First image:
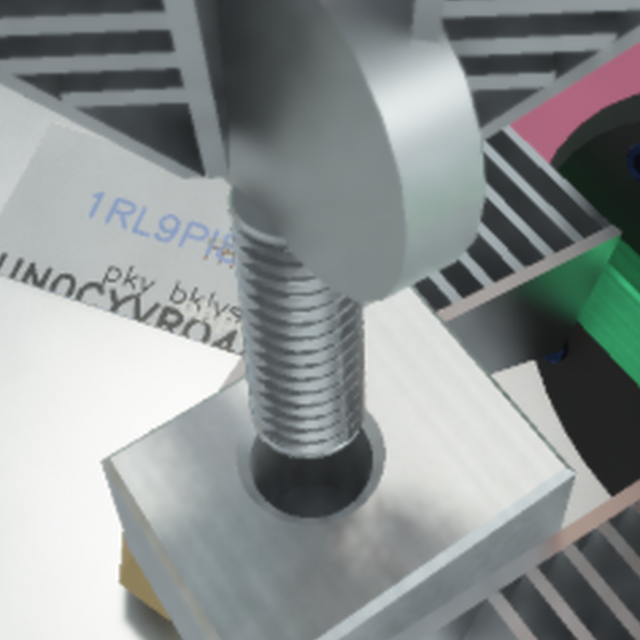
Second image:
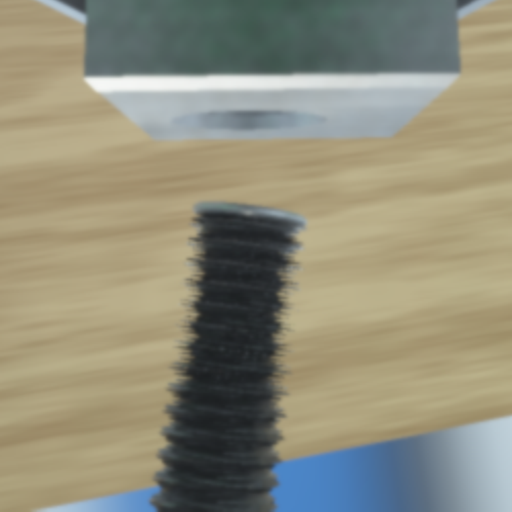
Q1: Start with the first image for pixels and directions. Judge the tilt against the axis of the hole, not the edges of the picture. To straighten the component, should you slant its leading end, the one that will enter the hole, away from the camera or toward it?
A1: away
